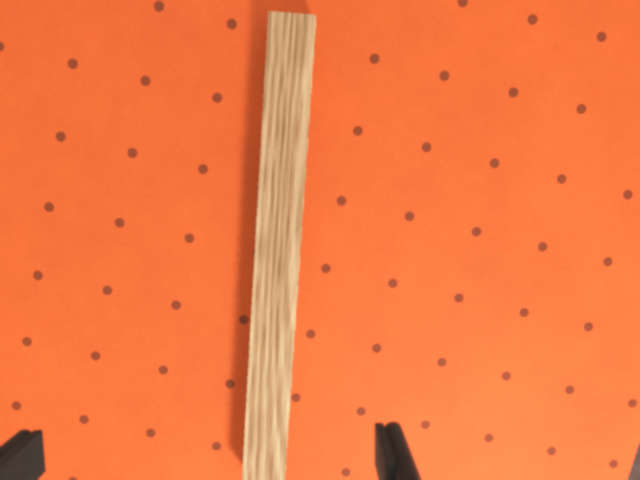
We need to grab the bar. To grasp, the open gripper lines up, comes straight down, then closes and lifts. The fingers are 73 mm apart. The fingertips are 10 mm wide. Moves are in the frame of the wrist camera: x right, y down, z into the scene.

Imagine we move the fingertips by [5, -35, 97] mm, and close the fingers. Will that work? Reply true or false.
false

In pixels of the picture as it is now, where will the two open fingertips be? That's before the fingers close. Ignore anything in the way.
[193, 265] and [359, 263]

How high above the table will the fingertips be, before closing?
18 mm

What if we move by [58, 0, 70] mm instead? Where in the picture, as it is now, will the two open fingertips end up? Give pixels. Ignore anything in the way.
[313, 362] and [504, 358]

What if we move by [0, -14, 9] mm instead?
[68, 374] and [369, 368]

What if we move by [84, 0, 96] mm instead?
[371, 346] and [537, 343]

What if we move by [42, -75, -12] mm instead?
[222, 95] and [593, 92]

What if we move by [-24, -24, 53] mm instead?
[72, 306] and [286, 302]

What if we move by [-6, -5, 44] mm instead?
[112, 368] and [338, 364]

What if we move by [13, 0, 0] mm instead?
[103, 450] and [431, 443]
